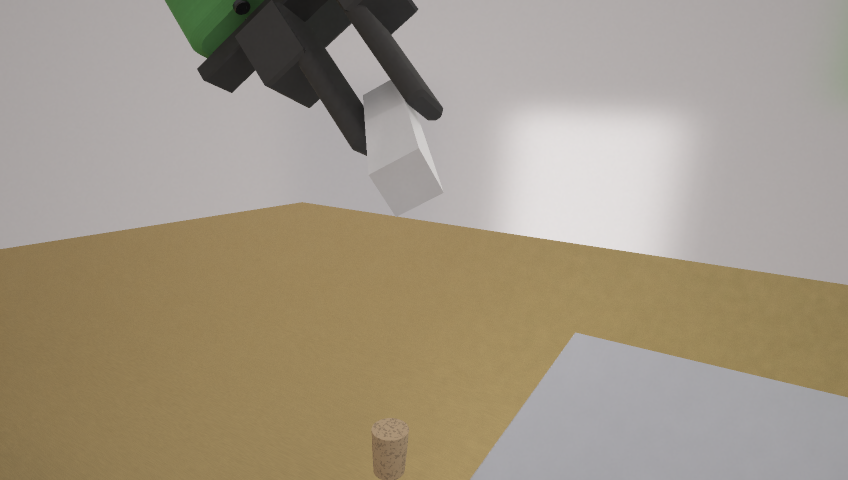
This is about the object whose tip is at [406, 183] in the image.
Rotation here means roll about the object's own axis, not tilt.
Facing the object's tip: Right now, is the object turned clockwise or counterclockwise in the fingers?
clockwise
